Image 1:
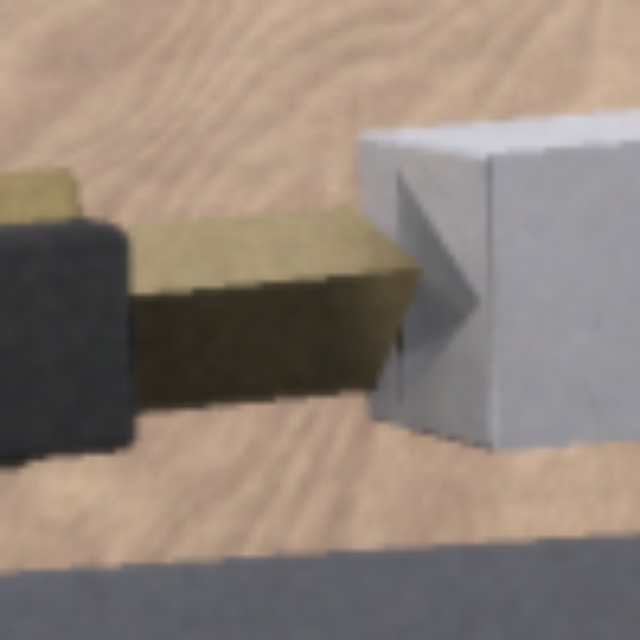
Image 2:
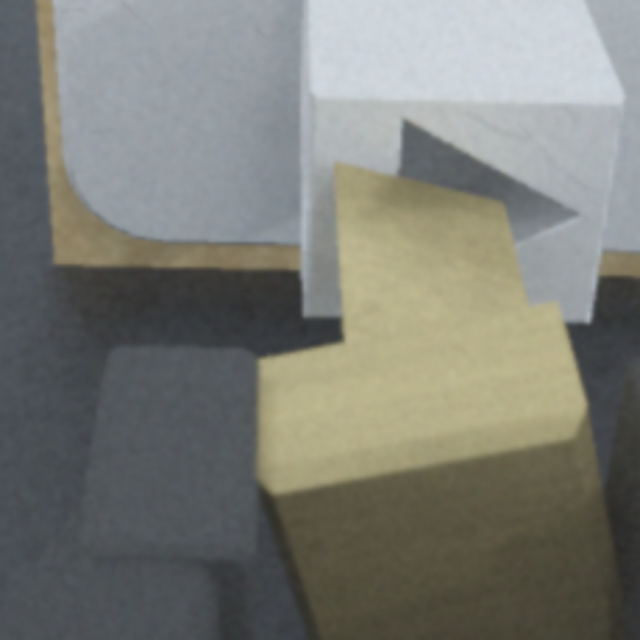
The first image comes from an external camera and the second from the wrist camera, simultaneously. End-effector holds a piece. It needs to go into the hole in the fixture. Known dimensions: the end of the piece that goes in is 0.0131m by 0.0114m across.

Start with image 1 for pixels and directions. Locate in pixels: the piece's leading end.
(382, 288)
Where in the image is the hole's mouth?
(424, 290)
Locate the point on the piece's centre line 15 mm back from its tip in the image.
(176, 307)
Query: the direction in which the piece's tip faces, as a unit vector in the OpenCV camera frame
[0.98, -0.11, 0.19]
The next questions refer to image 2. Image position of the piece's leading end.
(402, 223)
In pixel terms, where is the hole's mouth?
(457, 214)
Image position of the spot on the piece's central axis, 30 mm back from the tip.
(441, 509)
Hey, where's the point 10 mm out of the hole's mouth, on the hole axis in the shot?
(471, 291)
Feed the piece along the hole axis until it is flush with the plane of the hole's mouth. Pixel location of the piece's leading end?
(401, 214)
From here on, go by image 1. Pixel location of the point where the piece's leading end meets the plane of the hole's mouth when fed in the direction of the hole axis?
(400, 286)
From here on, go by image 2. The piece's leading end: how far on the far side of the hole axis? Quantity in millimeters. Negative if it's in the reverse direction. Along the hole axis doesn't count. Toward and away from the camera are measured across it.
-0.8
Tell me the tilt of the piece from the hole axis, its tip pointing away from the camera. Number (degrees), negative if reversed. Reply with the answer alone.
0
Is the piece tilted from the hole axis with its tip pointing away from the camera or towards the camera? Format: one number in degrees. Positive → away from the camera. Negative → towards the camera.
0
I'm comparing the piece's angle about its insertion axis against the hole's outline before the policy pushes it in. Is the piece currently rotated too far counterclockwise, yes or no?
Yes.
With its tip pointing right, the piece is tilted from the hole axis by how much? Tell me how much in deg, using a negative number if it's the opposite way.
0
